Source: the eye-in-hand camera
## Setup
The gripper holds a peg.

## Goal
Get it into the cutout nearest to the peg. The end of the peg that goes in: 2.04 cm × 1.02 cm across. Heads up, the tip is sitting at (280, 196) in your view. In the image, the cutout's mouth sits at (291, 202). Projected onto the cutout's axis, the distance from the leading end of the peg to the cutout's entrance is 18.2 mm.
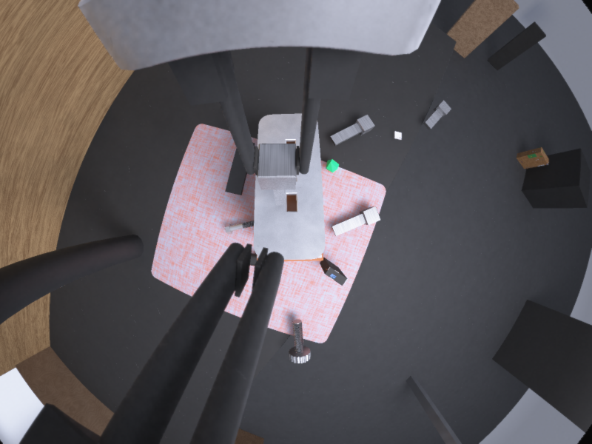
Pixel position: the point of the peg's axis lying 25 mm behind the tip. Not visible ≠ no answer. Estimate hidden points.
(280, 189)
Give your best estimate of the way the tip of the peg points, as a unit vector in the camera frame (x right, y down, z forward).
[-0.01, 0.20, 0.98]
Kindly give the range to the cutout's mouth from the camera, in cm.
27.5 cm
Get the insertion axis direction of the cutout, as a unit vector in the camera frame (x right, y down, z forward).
[0.03, 0.23, 0.97]
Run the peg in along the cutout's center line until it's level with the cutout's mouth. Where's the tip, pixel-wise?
(281, 201)
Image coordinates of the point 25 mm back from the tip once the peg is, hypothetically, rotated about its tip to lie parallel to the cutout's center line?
(279, 189)
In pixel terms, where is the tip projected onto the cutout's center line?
(291, 197)
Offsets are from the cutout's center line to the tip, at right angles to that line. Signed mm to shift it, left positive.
-11.4 mm
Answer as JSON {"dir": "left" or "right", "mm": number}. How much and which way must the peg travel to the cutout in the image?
{"dir": "right", "mm": 11.4}
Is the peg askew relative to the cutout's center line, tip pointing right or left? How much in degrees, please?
2° left
